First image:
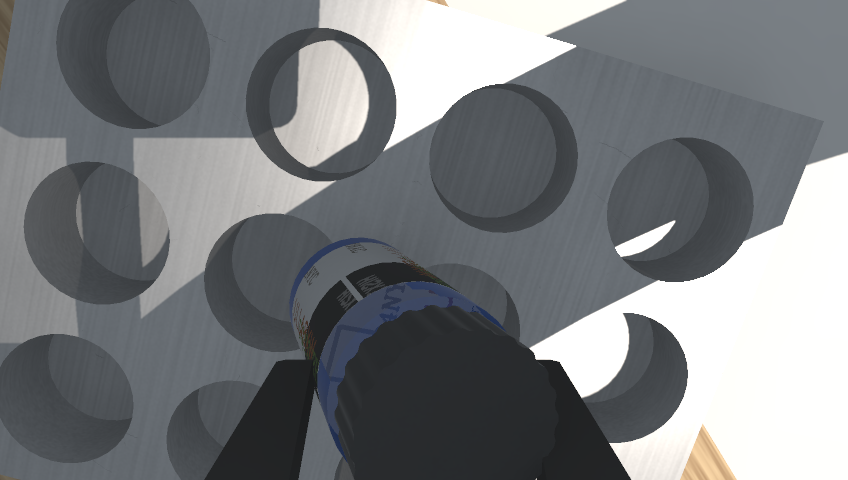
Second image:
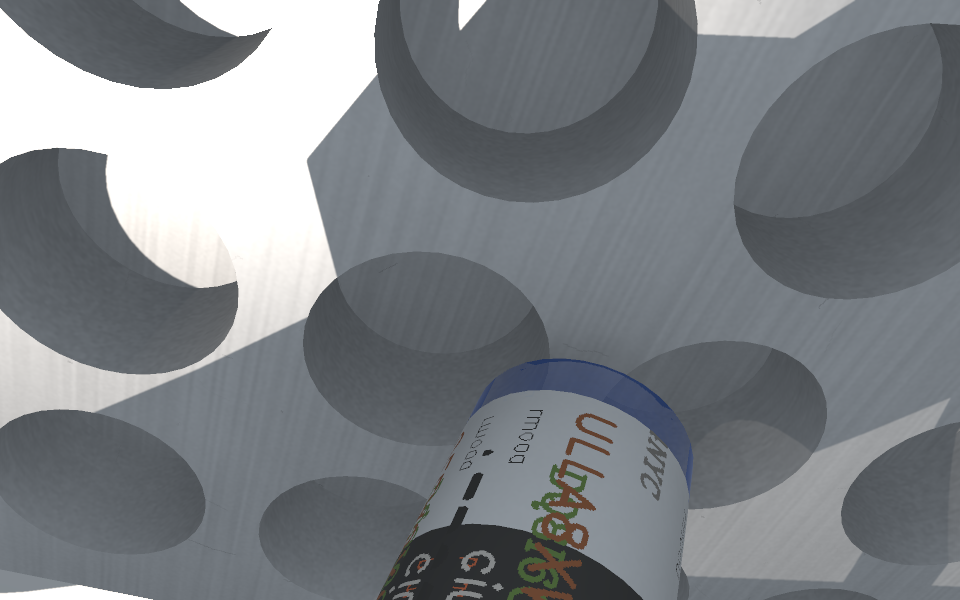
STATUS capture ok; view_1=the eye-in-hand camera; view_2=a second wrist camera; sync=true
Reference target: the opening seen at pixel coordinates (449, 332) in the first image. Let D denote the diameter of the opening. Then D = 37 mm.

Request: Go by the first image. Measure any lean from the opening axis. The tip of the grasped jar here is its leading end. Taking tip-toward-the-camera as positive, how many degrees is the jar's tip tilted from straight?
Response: -2 degrees
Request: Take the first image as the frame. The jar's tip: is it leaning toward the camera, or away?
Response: away
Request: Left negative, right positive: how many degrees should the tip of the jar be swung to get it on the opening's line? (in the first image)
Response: 17°
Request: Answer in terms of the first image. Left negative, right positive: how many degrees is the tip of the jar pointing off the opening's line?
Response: -17°
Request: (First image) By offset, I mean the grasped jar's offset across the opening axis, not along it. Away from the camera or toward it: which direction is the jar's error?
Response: Toward the camera.
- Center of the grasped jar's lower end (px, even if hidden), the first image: (355,301)
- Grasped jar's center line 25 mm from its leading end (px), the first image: (379,332)
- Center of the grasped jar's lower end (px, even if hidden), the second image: (581,438)
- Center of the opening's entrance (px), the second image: (426,358)
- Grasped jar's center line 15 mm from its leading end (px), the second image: (557,514)
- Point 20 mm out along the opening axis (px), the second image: (412,456)
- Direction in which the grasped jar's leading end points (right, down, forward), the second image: [0.32, -0.53, 0.78]
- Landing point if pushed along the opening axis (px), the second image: (578,413)
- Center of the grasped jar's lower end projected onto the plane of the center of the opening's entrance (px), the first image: (357,295)
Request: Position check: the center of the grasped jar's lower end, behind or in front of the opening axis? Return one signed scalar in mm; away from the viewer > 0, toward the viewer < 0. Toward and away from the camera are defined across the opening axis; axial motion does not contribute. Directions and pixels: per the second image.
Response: 11.2
